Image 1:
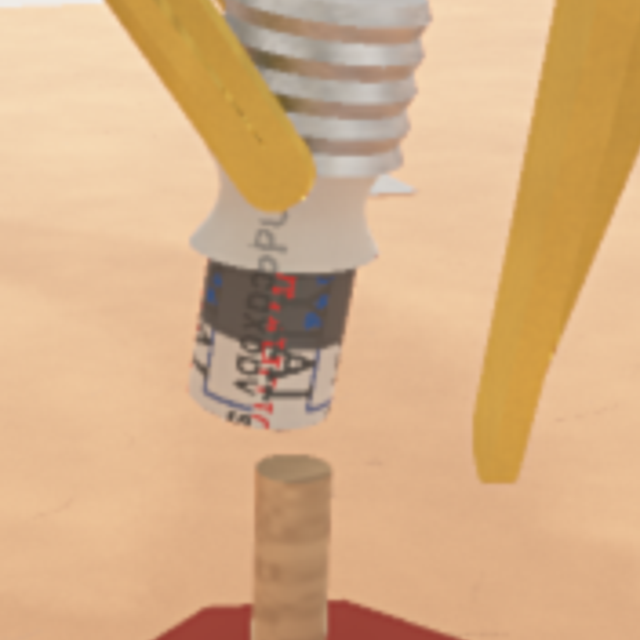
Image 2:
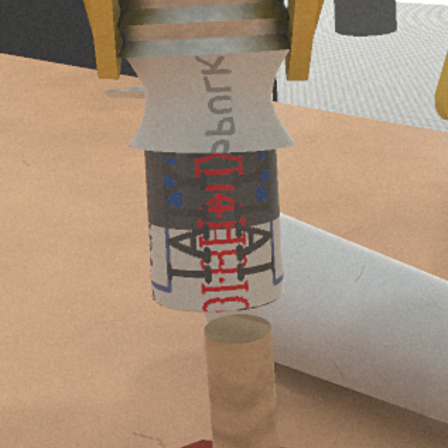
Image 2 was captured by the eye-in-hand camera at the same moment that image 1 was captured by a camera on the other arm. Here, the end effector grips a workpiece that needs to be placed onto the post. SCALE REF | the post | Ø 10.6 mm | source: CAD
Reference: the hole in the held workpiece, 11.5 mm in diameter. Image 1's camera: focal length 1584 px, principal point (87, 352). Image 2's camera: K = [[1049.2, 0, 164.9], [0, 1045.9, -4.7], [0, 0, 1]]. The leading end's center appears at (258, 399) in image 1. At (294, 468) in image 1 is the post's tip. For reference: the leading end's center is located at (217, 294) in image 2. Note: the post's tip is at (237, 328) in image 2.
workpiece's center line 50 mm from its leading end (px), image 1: (319, 43)
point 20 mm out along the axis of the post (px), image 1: (298, 330)
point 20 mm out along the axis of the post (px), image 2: (228, 206)
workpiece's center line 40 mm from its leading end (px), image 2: (204, 30)
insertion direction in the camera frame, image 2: [0.08, 0.99, 0.12]
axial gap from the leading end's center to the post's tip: 8.4 mm
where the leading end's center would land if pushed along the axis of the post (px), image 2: (221, 347)
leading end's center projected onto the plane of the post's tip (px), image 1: (257, 455)
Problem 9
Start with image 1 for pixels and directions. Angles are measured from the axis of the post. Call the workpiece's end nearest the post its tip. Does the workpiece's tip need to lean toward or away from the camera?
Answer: It needs to lean toward the camera.
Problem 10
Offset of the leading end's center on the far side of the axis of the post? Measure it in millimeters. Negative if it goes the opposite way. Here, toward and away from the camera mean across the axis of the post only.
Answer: +4.3
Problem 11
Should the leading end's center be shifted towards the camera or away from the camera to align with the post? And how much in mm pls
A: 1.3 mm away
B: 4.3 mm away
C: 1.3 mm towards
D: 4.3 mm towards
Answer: D
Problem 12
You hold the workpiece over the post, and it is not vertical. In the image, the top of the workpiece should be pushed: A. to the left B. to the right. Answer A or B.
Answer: A
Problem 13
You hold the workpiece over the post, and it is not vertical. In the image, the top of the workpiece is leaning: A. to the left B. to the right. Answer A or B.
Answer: B
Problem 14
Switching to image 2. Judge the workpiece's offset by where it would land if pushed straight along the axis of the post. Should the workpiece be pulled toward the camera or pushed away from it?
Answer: pushed
